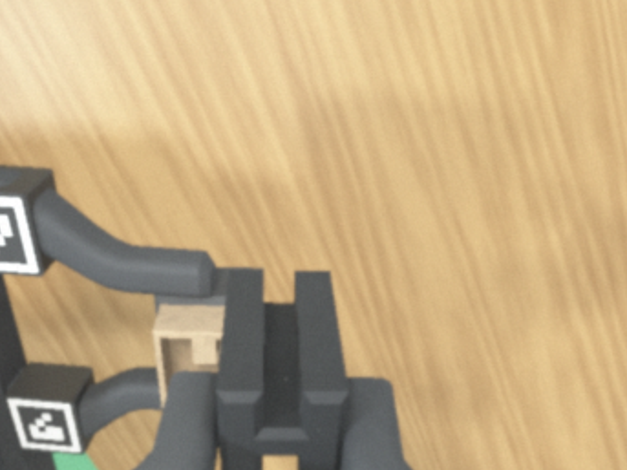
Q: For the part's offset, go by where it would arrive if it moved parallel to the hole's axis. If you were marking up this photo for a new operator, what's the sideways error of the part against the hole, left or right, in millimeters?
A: Right, 12.7 mm
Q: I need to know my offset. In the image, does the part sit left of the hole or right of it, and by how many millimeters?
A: Right of it, 12.7 mm
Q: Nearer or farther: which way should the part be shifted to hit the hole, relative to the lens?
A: Farther
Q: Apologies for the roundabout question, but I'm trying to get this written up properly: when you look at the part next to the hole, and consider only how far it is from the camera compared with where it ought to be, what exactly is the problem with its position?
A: It's too close to the camera
